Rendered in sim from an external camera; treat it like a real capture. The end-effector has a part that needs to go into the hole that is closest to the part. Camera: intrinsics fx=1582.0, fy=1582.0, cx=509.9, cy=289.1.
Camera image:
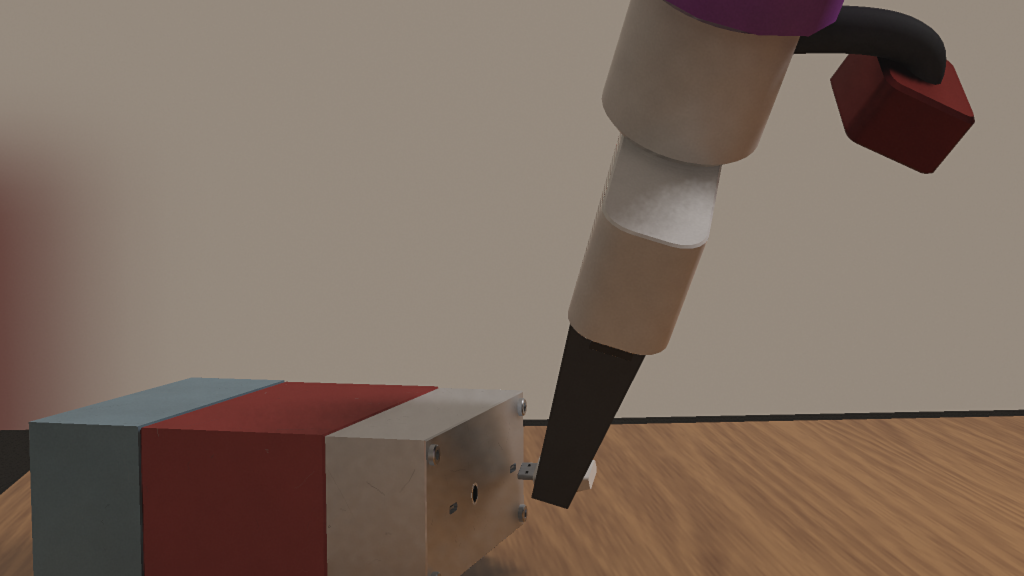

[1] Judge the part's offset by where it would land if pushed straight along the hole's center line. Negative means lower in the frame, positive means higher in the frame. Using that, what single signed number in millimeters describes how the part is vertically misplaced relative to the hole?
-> -1 mm
